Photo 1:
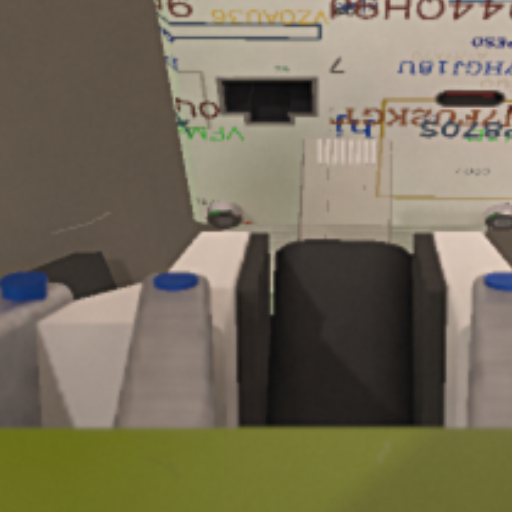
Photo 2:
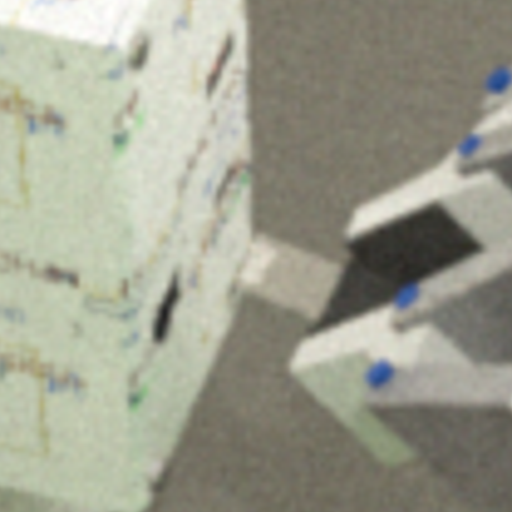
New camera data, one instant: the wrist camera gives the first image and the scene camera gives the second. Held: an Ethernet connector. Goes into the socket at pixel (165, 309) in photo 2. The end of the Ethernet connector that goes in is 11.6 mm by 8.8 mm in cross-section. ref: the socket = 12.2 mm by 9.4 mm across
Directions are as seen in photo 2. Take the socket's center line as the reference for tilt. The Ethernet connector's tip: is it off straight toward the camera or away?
Toward, by 7°.
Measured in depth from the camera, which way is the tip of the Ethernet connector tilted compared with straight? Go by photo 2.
Toward the camera
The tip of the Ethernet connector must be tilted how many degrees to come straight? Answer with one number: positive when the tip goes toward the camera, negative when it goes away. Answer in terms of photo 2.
-7°
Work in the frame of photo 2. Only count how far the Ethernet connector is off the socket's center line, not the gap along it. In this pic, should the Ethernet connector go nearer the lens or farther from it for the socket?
Nearer
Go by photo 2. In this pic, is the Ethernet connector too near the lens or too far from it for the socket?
Too far
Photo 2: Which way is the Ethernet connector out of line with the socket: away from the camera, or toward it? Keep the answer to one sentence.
It is out of line away from the camera.
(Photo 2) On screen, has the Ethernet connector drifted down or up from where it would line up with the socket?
Up
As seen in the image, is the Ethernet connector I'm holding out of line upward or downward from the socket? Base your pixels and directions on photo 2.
upward
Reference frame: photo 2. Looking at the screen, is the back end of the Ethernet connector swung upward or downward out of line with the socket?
downward
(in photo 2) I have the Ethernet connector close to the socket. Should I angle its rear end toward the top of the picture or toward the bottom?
Top
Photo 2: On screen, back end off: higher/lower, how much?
Lower, 8°
